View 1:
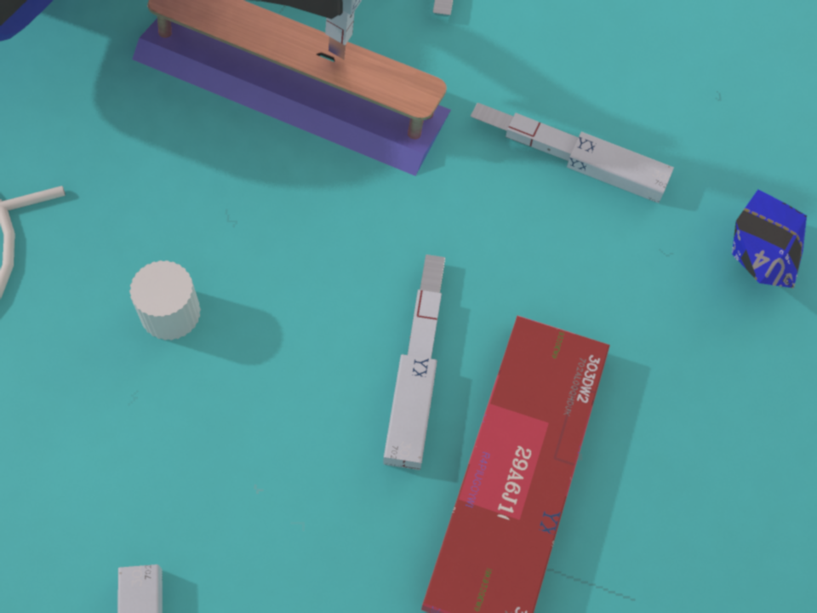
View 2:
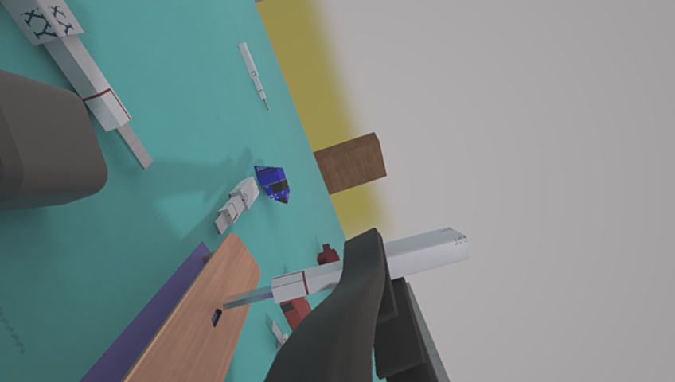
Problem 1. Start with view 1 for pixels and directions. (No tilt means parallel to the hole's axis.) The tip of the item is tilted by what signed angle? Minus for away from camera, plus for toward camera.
-20.1°
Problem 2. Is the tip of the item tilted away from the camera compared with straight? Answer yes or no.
yes
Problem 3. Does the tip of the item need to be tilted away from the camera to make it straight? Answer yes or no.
no
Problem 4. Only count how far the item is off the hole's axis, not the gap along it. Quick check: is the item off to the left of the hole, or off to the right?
It's off to the right.
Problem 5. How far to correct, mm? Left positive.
4 mm
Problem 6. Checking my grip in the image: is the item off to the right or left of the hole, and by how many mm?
Right, 4 mm
